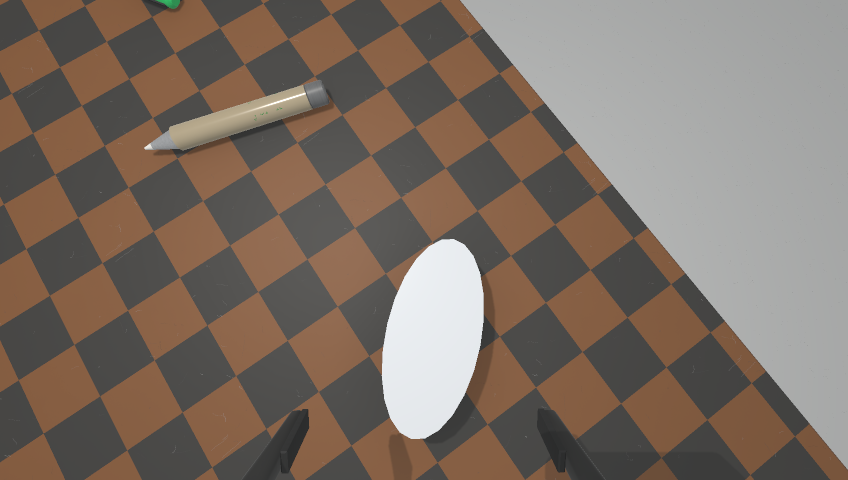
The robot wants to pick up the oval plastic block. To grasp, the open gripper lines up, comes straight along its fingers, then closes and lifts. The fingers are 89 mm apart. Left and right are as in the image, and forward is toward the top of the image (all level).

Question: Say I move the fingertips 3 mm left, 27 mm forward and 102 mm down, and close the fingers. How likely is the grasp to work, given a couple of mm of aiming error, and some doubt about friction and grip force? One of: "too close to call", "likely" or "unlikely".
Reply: likely

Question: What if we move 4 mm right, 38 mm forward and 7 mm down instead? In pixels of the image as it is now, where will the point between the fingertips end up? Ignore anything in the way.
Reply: (432, 317)

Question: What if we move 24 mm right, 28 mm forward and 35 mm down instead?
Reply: (470, 337)

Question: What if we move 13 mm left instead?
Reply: (390, 417)

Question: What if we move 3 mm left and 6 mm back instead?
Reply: (414, 432)
